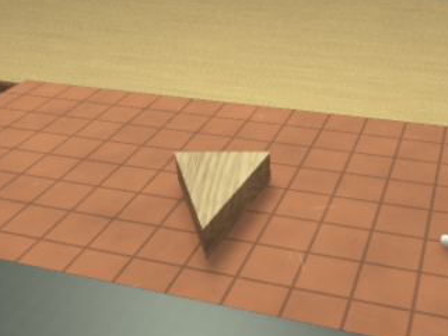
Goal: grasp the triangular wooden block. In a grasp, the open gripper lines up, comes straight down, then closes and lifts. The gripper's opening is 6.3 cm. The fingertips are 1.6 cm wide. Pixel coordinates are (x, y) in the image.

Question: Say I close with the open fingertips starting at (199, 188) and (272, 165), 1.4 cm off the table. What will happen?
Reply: A finger hits the triangular wooden block on the way in.
